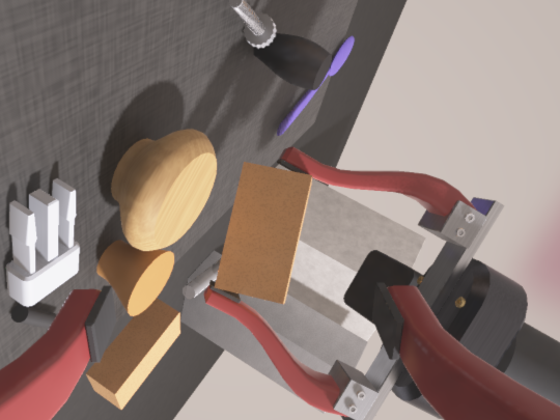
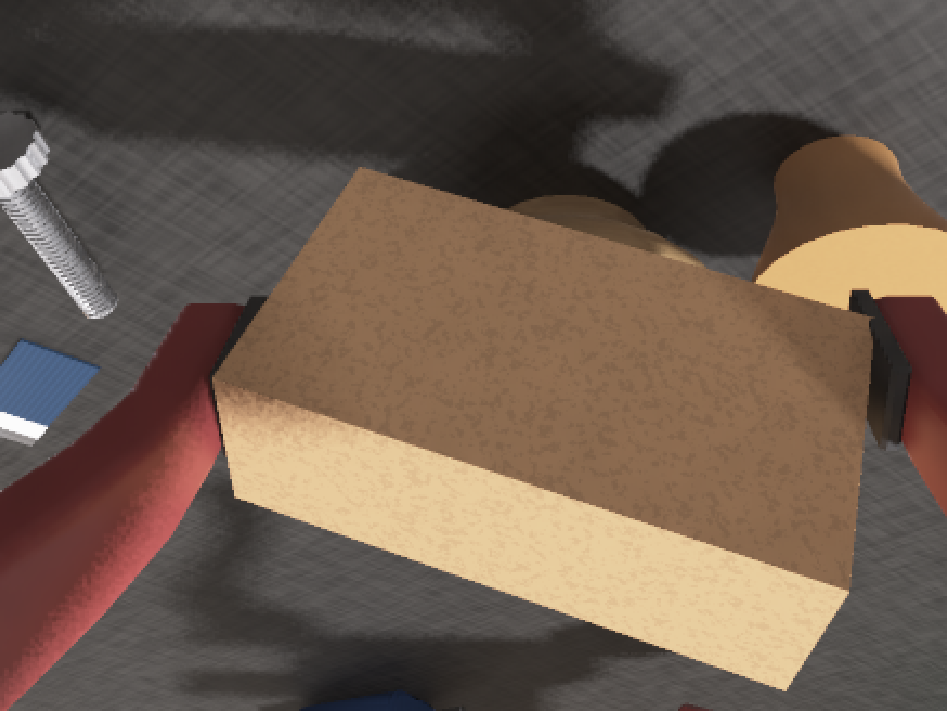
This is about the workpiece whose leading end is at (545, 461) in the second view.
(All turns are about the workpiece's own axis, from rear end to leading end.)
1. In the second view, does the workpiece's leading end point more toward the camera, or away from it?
Away

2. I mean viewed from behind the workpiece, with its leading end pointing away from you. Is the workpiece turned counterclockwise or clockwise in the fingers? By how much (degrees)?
Clockwise, 17.4°

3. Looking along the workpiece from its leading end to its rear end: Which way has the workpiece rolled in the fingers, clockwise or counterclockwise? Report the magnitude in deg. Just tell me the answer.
Counterclockwise, 17.4°

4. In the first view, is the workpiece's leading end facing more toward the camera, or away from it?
Toward
